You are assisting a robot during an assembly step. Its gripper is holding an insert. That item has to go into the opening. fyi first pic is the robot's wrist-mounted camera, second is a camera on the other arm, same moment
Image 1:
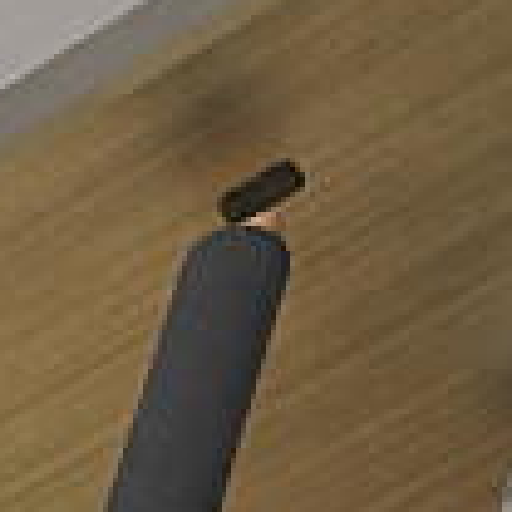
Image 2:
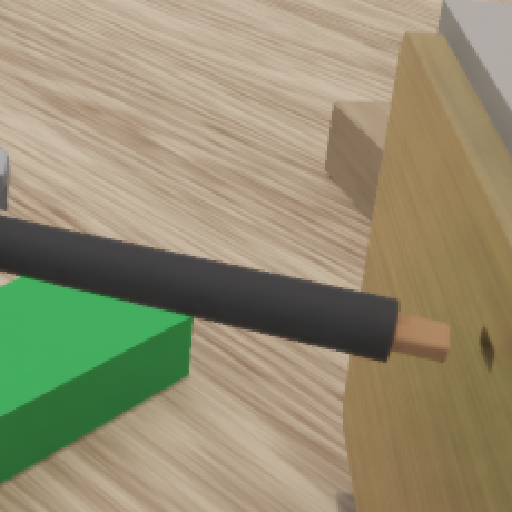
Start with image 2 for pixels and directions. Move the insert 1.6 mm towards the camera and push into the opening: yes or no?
No. Swing the insert's tail end 8° down in the image and 5° towards the camera, pivoting on its tip. Roll it 3° counterclockwise, as seen from its tail end. Then make that move, and guide it straight in.
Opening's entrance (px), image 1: (261, 193)
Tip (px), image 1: (246, 233)
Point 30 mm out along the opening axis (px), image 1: (289, 422)
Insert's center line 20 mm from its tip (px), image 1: (201, 382)
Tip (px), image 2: (446, 343)
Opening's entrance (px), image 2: (486, 349)
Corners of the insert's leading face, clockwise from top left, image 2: (449, 322), (449, 349), (444, 365), (444, 337)
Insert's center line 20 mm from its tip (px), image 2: (234, 295)
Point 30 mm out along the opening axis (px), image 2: (156, 325)
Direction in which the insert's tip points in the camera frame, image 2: [0.97, 0.22, -0.03]
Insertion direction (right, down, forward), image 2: [1.00, 0.07, 0.04]
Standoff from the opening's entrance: 3.3 mm
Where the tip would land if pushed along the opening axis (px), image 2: (482, 346)
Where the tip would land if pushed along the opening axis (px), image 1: (244, 211)
